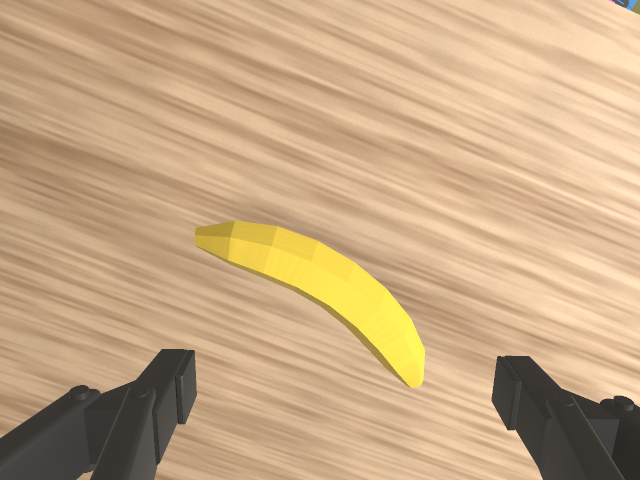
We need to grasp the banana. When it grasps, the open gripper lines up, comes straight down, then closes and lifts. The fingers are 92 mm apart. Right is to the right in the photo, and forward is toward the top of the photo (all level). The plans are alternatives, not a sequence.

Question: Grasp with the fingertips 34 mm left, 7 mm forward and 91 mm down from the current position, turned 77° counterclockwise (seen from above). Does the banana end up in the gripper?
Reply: No.

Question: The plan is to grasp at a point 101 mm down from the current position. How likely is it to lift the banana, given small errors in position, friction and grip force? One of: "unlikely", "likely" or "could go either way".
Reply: unlikely

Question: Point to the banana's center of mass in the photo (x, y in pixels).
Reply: [331, 292]

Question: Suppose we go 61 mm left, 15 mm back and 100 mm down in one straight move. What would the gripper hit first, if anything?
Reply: The banana
